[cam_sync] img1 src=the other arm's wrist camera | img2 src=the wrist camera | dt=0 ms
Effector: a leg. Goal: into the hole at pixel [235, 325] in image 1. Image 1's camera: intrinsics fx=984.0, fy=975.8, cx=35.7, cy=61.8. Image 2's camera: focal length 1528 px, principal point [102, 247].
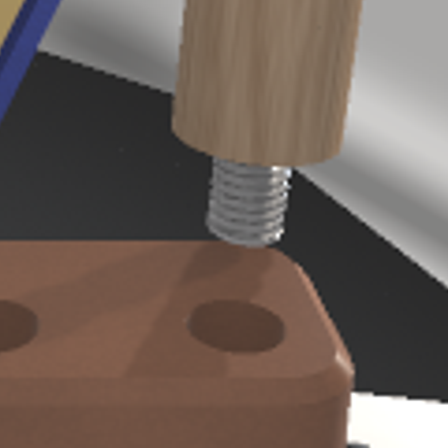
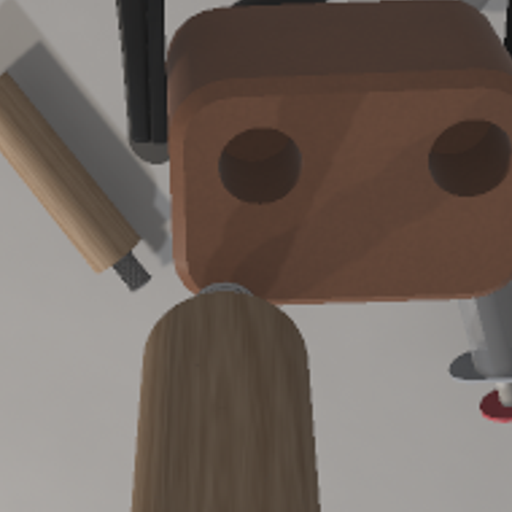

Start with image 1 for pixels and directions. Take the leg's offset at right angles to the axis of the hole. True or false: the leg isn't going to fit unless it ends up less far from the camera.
True
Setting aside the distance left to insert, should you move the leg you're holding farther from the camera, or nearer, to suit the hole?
Nearer
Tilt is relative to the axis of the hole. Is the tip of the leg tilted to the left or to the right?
The tip is tilted to the left.
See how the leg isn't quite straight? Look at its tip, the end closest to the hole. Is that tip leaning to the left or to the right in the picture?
Left
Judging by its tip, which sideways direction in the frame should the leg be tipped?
Right
